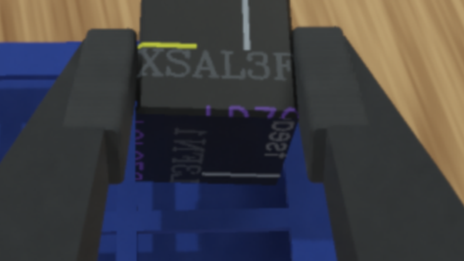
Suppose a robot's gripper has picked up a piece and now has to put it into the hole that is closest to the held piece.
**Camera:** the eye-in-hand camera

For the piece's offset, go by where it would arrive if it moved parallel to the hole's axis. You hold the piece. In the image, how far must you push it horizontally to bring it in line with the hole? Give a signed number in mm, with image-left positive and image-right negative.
-1 mm
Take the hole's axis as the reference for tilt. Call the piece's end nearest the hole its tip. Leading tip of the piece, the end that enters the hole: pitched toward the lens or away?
Toward the lens
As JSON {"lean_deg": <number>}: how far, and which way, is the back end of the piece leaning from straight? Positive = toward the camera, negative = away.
{"lean_deg": -5}
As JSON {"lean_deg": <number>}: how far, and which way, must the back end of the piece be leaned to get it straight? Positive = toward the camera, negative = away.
{"lean_deg": 5}
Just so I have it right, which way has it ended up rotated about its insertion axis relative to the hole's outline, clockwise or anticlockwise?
Clockwise
